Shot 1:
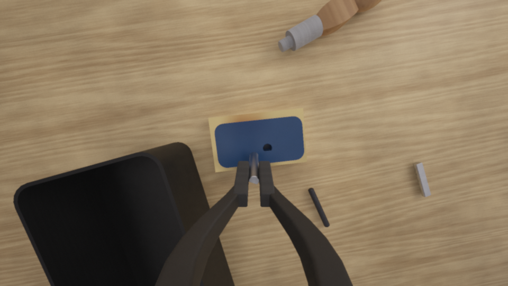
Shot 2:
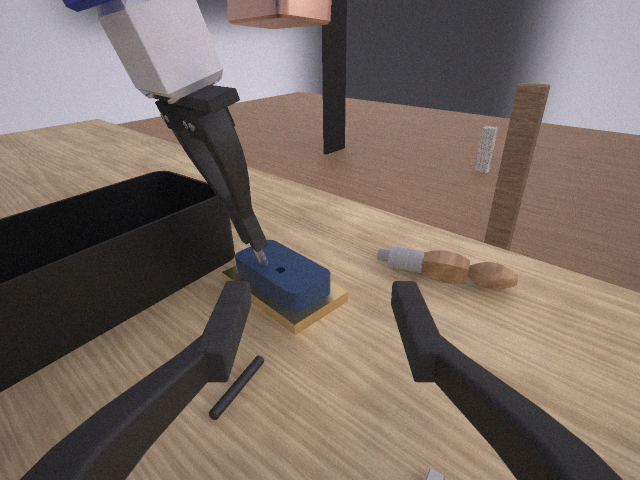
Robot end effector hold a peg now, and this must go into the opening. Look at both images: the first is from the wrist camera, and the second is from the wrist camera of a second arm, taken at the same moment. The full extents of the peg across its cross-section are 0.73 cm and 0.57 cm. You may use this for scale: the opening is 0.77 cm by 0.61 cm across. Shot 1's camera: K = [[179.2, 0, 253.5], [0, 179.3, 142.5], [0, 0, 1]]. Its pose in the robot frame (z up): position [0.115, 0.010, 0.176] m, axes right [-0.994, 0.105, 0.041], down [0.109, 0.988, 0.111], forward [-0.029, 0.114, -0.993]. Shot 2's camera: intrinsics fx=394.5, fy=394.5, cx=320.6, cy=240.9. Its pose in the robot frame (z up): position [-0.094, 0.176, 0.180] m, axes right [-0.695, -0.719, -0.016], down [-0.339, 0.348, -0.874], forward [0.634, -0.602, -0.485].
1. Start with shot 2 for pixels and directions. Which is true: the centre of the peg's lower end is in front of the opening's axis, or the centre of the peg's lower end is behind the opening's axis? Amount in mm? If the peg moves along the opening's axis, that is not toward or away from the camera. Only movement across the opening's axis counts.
Behind, 7 mm

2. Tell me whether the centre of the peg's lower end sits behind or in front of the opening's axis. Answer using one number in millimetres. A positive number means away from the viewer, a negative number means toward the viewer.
7

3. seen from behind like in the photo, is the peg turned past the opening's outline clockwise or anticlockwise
clockwise

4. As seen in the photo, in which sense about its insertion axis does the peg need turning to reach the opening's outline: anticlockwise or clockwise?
anticlockwise

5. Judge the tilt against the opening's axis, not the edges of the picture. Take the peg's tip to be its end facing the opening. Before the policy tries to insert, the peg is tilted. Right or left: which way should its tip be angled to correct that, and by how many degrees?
Left, 16 degrees

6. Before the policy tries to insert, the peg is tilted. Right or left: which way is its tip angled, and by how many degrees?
Right, 16 degrees

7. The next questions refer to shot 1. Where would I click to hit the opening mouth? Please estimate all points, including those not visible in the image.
[267, 148]

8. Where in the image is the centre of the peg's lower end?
[254, 155]

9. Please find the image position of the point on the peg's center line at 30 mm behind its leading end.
[254, 175]

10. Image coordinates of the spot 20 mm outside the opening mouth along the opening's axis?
[270, 152]

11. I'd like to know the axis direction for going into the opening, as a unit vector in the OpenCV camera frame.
[-0.04, -0.11, 0.99]

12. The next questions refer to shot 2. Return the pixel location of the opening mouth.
[279, 269]

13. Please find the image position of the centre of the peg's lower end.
[263, 264]

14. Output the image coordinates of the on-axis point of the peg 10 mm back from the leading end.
[258, 254]

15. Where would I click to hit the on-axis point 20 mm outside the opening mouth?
[277, 245]

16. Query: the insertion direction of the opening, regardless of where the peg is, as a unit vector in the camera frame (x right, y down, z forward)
[0.02, 0.87, 0.49]

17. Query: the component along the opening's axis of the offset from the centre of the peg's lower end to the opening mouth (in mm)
1 mm

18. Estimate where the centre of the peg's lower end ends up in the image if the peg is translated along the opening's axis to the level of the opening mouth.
[264, 265]

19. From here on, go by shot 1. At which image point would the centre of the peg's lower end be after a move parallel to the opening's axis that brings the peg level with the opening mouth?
[253, 155]

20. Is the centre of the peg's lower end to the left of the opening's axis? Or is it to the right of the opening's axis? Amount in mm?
Left, 12 mm

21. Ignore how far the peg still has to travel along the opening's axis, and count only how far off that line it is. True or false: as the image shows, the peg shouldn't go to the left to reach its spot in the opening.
True

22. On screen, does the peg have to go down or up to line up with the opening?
Up
